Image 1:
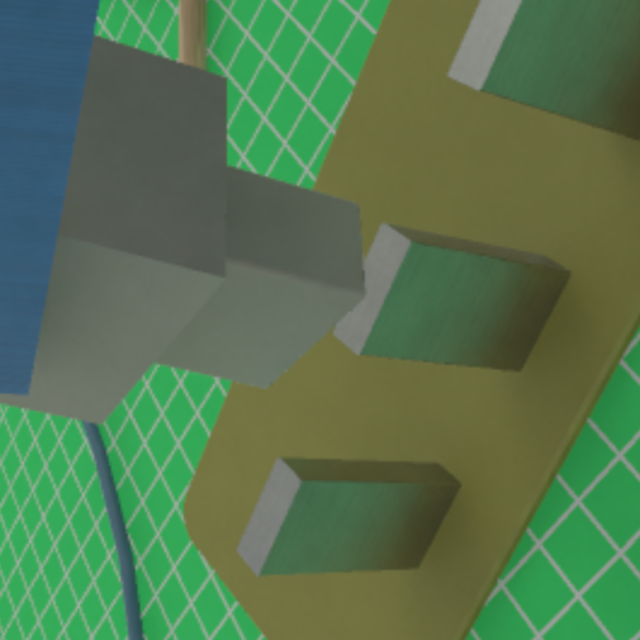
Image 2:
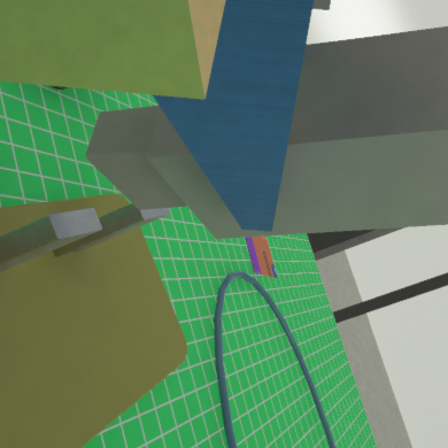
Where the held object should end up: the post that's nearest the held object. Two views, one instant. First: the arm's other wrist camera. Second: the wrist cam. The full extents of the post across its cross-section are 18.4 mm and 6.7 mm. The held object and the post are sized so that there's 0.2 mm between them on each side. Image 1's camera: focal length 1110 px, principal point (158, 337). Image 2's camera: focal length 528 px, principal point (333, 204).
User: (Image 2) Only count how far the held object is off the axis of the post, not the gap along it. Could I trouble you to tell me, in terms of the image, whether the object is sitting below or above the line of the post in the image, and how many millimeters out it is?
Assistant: Above, 9.5 mm
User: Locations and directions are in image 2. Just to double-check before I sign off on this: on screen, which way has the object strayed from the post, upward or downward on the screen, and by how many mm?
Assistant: Upward, 9.5 mm
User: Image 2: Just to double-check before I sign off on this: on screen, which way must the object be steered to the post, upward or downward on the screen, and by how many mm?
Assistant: Downward, 9.5 mm
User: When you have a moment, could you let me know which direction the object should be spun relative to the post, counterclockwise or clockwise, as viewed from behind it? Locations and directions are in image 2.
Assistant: Counterclockwise
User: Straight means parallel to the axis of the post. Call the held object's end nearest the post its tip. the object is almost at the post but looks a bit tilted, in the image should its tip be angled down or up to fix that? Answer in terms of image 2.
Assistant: its tip should be angled down.
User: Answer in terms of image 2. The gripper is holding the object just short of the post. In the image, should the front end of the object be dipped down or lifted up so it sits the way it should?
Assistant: down
